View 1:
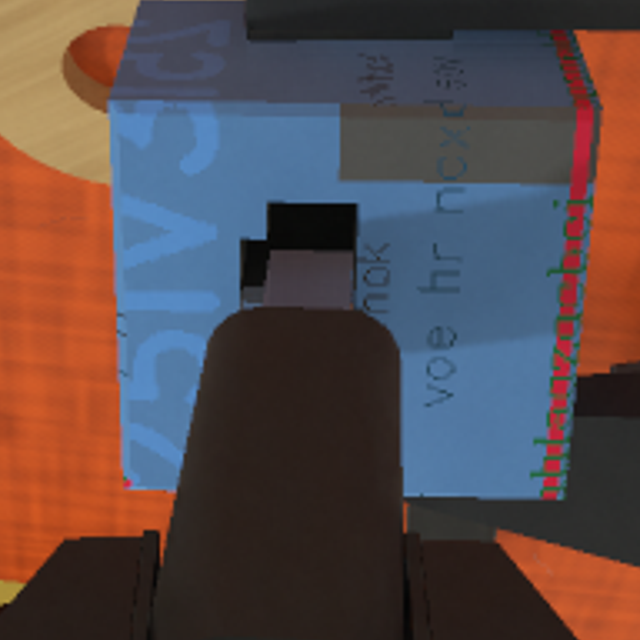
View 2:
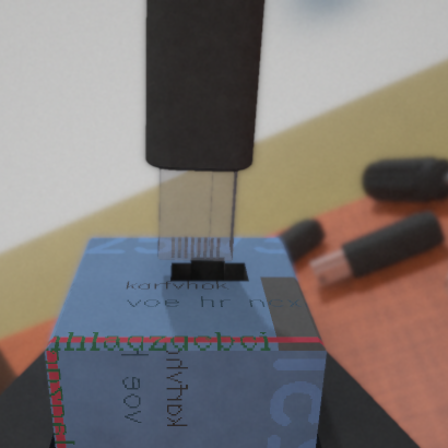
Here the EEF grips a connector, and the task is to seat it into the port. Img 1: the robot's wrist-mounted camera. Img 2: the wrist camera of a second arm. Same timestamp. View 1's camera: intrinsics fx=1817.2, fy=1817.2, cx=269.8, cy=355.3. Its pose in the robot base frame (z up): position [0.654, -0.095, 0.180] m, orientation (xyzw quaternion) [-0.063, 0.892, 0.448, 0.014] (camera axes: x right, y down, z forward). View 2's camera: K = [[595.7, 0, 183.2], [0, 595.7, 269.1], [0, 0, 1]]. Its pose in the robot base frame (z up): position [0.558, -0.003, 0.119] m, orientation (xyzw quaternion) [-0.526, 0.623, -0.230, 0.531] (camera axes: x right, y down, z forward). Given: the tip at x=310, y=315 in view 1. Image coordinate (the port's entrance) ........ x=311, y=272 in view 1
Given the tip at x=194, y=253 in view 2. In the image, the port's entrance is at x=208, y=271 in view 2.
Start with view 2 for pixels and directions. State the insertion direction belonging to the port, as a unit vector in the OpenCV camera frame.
[0.00, 0.91, 0.41]
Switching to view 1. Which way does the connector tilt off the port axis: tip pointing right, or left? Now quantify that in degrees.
Right, 2°
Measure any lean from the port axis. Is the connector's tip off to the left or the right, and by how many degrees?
The right, 2°
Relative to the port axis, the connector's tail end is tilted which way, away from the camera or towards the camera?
Towards
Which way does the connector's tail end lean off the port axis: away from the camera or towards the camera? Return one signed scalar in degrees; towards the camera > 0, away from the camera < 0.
2
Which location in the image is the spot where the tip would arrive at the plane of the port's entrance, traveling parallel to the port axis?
x=311, y=297
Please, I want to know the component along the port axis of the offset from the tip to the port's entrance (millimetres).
3.2 mm
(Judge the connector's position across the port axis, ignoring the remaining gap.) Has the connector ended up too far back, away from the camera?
Yes
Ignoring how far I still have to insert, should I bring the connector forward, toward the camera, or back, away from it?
I should bring it forward.
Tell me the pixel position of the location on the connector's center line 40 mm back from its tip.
x=284, y=590
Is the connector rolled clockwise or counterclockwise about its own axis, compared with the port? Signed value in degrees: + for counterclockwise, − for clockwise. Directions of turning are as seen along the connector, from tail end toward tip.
0
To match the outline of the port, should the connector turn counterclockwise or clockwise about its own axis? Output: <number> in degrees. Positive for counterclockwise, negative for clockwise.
0
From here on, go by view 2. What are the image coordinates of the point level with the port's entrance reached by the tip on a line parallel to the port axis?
x=194, y=271
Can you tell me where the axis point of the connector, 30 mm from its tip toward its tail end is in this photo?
x=202, y=55
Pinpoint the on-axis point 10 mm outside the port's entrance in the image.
x=210, y=213
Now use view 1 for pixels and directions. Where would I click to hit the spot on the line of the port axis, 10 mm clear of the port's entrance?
x=310, y=328
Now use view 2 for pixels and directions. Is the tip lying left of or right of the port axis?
Left
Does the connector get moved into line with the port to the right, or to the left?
right
